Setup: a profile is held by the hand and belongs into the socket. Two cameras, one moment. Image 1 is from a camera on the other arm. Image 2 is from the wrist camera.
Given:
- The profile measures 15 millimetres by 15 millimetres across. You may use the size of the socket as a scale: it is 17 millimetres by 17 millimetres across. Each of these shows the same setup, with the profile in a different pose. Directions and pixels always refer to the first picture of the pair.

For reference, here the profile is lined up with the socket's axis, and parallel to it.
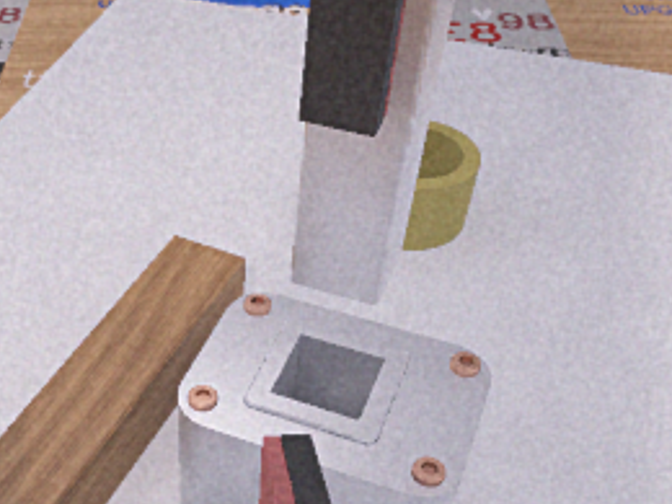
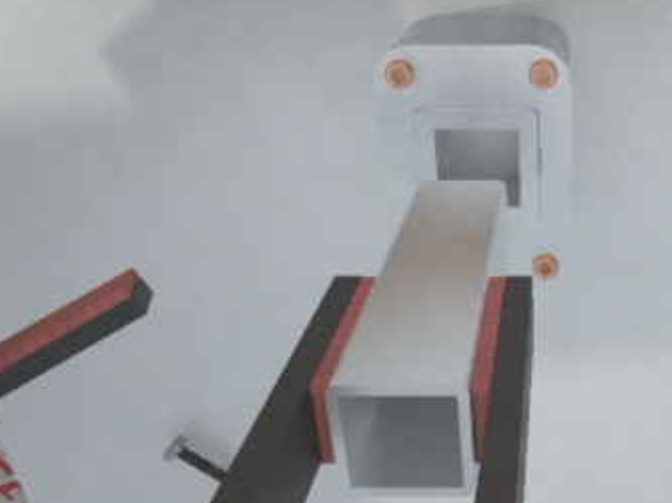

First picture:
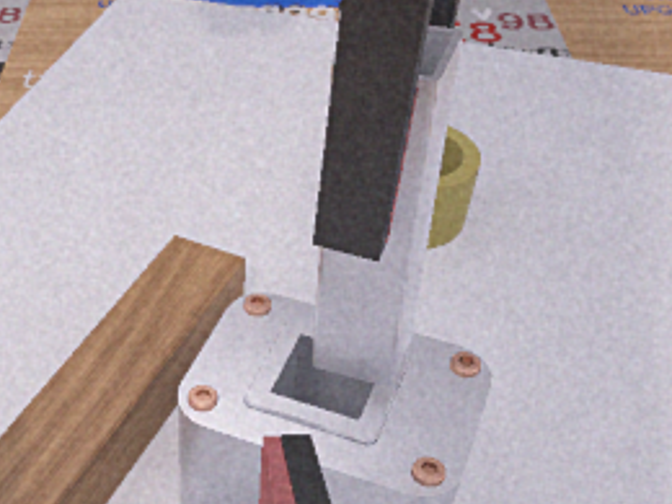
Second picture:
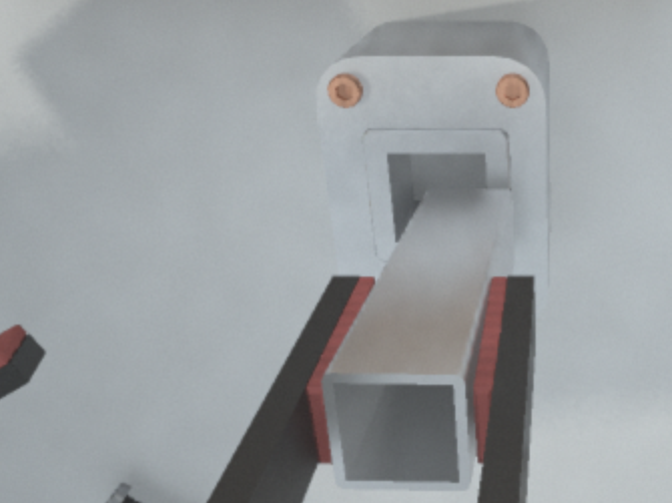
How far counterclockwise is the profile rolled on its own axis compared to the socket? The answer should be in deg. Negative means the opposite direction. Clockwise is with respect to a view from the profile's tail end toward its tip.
0
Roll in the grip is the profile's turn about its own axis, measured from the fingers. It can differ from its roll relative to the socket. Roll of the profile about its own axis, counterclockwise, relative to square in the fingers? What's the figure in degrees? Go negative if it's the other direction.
0
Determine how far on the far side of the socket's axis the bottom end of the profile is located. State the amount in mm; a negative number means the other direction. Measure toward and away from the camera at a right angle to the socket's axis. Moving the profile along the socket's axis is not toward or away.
+5
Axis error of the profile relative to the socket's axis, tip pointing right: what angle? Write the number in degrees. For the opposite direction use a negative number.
+3
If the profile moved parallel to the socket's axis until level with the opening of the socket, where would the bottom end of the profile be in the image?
(360, 362)

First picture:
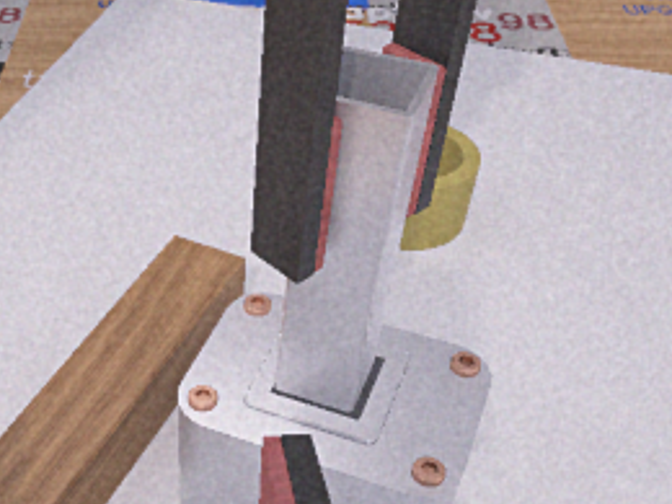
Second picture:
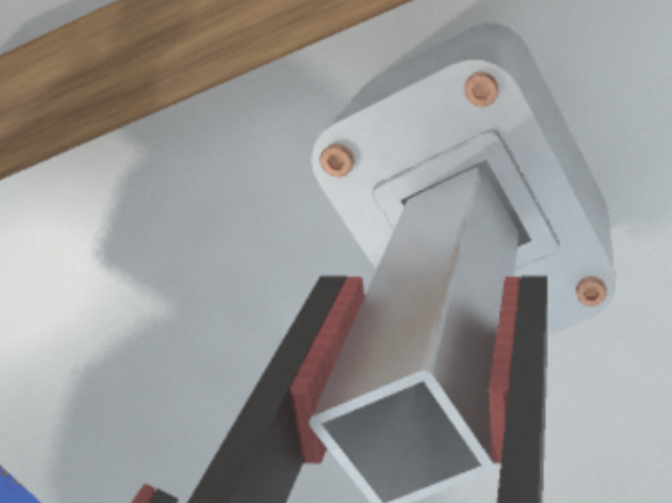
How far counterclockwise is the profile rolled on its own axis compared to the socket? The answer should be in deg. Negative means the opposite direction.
0
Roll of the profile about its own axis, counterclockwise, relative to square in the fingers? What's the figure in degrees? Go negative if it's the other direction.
+26
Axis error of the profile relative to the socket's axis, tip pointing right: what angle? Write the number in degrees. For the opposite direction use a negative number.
0
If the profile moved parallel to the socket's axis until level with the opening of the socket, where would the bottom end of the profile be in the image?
(324, 375)

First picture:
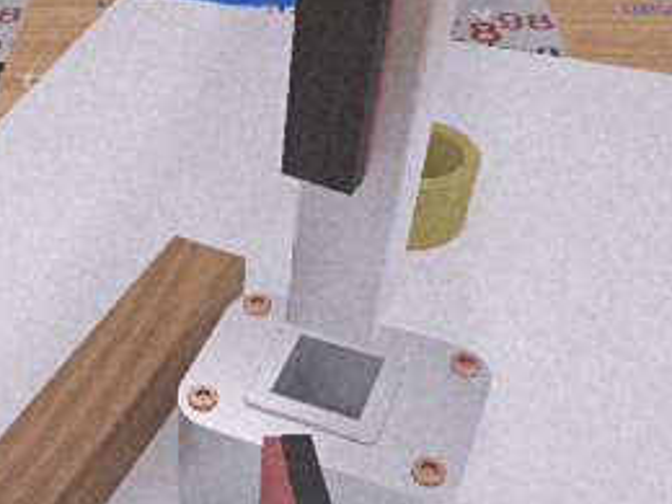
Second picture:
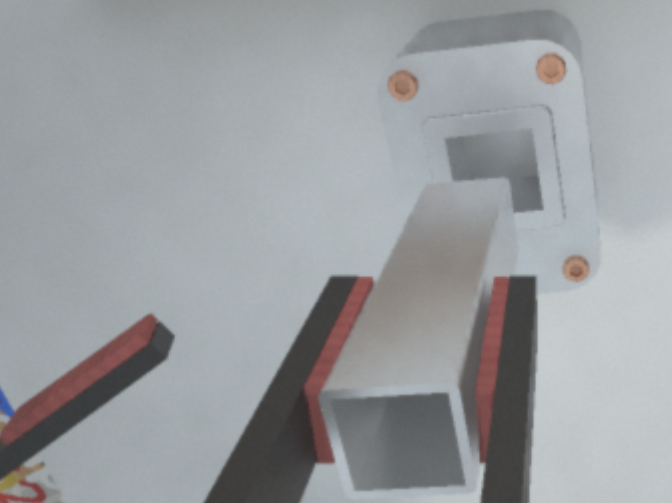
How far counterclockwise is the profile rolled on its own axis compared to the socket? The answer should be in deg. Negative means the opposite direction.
-1
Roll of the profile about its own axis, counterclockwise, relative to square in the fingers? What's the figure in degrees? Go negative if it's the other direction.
+5
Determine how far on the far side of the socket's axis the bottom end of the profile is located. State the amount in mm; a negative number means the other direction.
-3
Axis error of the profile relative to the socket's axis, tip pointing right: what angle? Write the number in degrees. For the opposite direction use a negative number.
0
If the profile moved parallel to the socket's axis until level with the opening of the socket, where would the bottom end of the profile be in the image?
(328, 385)
